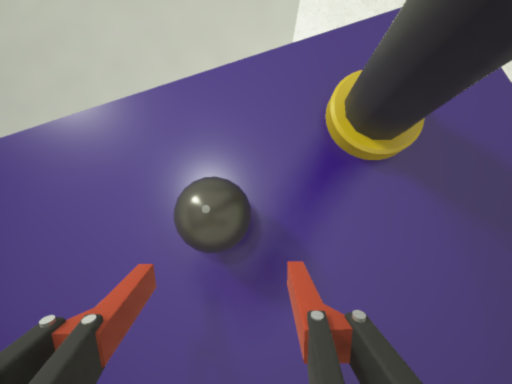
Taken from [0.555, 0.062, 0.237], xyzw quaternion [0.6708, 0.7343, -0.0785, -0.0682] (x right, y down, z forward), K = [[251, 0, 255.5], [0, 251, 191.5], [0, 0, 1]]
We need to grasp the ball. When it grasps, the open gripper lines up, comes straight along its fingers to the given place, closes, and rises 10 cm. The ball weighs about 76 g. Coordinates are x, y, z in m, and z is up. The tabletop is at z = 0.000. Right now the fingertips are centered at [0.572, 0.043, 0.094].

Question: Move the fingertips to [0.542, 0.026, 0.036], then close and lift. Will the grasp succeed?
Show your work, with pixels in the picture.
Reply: Open fingertips: [169, 224] and [259, 223]
Their height above the table: 0.036 m
Way in: clear.
The fingers overlap it by 0.023 m from their tips.
Width at the pads: 0.059 m
Once gripped, the pads press on it about 10° from head-on.
Weight: about 76 g
Center of mass: [213, 214]
The pads can hold that.
Answer: Yes

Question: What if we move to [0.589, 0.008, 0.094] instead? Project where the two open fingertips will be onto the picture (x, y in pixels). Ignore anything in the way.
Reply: [83, 302] and [218, 300]

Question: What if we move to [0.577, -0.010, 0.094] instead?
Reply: [56, 276] and [188, 273]
